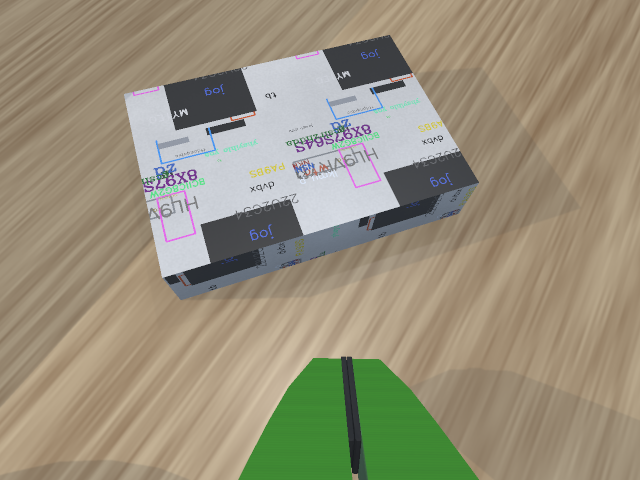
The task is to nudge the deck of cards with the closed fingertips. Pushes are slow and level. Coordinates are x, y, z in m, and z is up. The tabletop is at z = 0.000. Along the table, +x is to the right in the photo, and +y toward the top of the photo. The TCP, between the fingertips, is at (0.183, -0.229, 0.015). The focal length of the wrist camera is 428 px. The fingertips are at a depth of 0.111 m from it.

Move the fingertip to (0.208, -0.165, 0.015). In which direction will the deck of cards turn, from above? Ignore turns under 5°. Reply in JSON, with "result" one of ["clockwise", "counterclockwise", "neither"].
{"result": "counterclockwise"}

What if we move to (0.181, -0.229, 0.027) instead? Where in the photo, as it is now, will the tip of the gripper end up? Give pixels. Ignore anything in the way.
(342, 362)

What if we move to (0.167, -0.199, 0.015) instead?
(289, 265)

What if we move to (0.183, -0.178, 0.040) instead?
(350, 151)
